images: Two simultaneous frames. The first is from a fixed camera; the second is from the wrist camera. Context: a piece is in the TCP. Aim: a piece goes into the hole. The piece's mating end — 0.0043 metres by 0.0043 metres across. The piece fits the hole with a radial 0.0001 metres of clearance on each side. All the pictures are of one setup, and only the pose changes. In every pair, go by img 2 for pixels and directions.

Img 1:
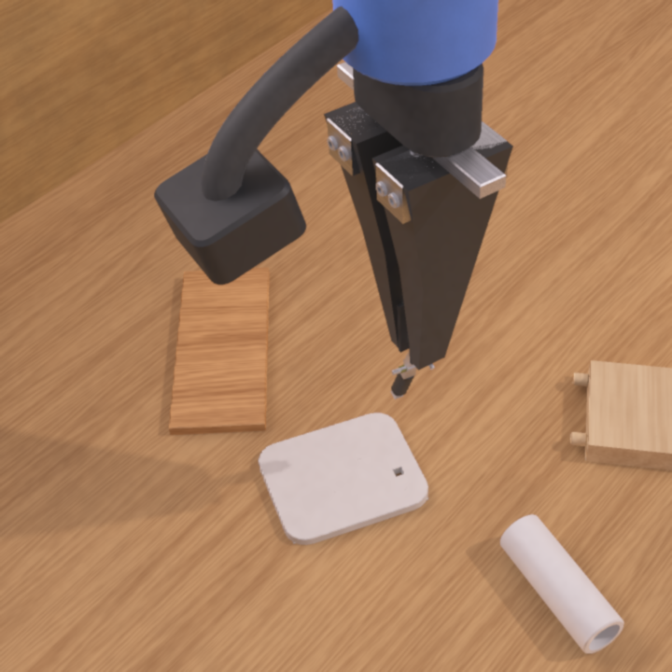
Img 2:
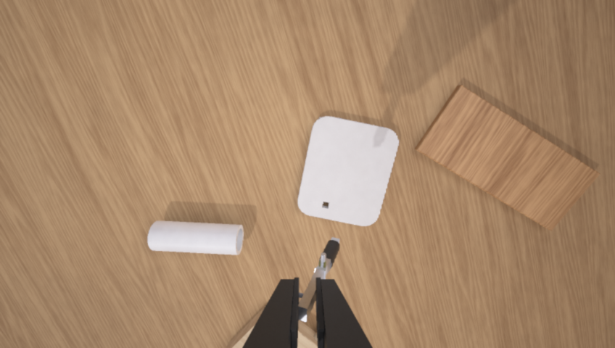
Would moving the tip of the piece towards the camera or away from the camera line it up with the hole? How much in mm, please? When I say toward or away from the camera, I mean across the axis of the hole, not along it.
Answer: Towards, 2.1 mm
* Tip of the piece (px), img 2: (335, 241)

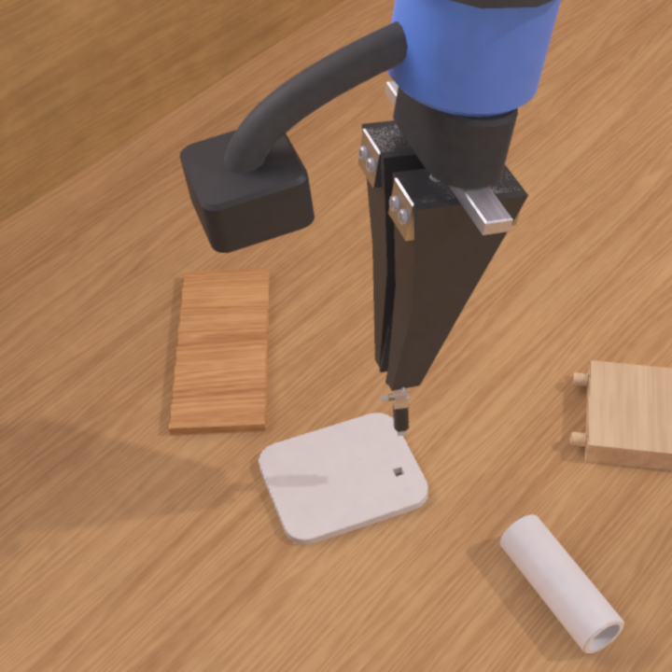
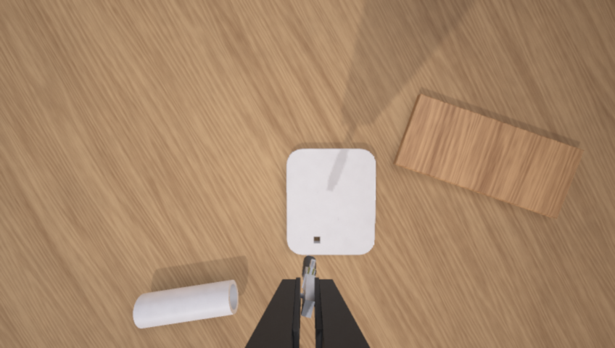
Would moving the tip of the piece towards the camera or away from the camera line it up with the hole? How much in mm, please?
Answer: Away, 0.9 mm
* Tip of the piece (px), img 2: (309, 259)

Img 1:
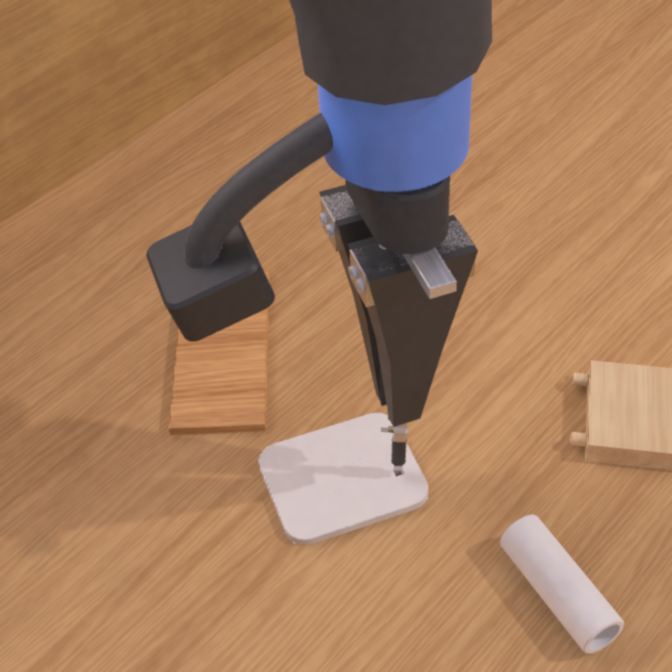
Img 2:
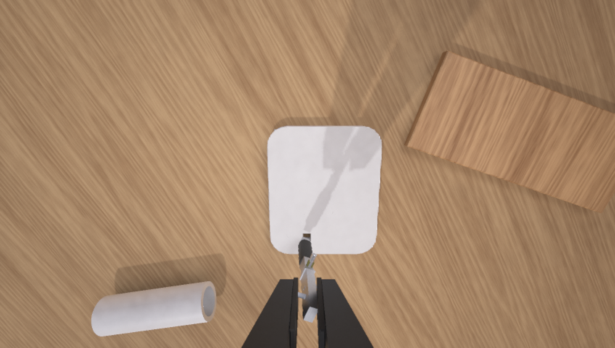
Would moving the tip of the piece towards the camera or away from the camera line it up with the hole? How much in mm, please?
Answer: Away, 0.7 mm
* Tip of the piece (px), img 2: (304, 240)
